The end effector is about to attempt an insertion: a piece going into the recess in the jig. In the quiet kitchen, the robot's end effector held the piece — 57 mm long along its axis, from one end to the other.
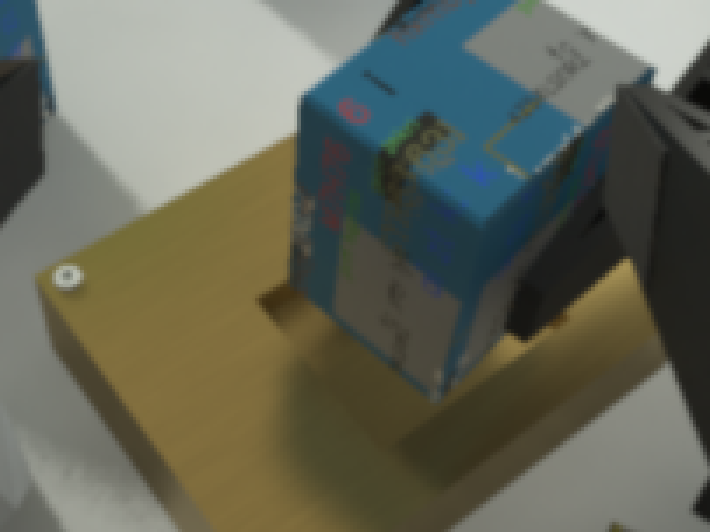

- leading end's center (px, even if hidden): [437, 271]
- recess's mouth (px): [412, 308]
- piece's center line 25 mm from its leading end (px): [454, 196]
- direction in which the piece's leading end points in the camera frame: [-0.03, 0.63, 0.78]
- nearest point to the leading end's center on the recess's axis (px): [422, 265]
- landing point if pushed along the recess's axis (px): [426, 314]
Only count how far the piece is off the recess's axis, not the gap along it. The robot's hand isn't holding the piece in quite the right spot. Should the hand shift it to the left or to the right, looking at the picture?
It should shift it to the left.
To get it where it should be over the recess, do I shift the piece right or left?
left
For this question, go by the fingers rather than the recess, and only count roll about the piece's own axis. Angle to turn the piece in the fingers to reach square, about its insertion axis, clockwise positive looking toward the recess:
-5°
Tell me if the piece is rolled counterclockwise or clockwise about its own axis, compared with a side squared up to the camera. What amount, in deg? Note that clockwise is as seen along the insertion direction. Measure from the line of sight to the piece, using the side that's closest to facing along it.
28° clockwise
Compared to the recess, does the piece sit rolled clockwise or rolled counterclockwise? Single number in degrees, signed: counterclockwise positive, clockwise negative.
10
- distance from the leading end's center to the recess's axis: 3.2 mm
